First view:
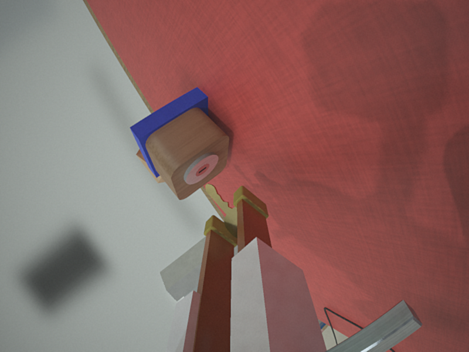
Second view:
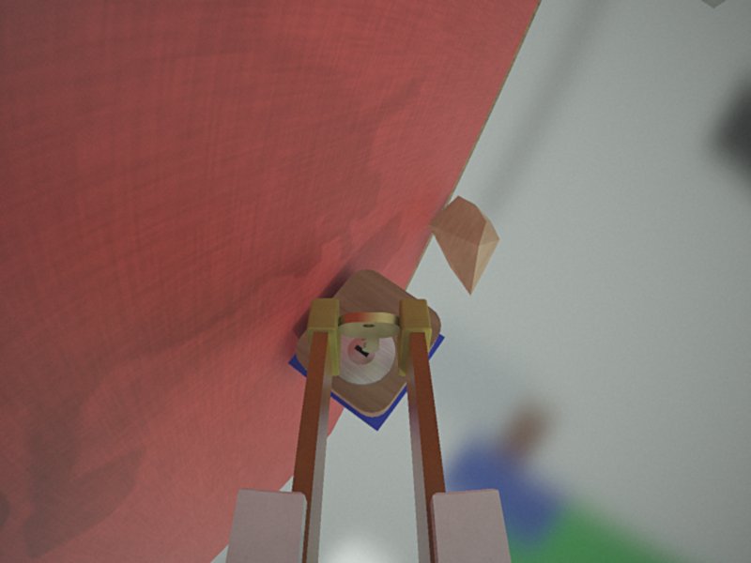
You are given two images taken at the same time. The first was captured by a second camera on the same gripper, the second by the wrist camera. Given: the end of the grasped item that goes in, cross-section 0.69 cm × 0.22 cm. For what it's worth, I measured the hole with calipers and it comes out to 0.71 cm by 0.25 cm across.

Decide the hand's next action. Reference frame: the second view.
Roll the grasped item 36.5 deg clockwise, as seen from its back end. Move the grasped item 4.3 mm left and 2.1 mm up in the image. Then slide it straight in.
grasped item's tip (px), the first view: [206, 184]
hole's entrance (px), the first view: [202, 169]
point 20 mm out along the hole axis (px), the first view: [219, 189]
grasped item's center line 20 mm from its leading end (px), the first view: [224, 205]
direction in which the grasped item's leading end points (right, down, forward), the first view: [-0.66, -0.70, 0.28]
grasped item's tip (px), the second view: [370, 350]
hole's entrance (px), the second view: [361, 350]
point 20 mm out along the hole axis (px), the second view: [359, 340]
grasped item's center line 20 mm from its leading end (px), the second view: [370, 338]
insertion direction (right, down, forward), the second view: [0.01, 0.39, 0.92]
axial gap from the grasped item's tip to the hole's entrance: 11.0 mm
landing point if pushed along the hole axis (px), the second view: [371, 355]
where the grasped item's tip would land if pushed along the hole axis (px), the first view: [197, 174]
